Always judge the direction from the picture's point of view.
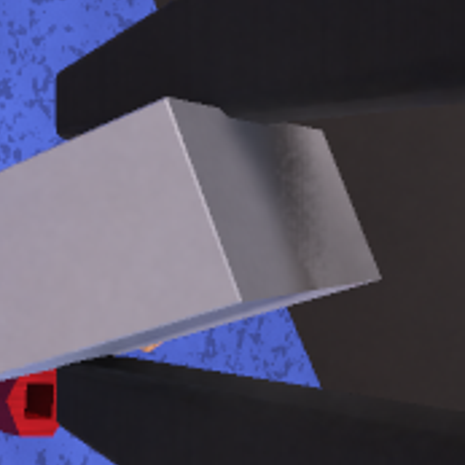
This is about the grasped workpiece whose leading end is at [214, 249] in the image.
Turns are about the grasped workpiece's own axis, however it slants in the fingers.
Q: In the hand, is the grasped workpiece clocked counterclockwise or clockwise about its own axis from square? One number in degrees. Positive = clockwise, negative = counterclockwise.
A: -19.7
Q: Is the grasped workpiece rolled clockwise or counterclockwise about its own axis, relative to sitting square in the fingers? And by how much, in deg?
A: 19.7° counterclockwise
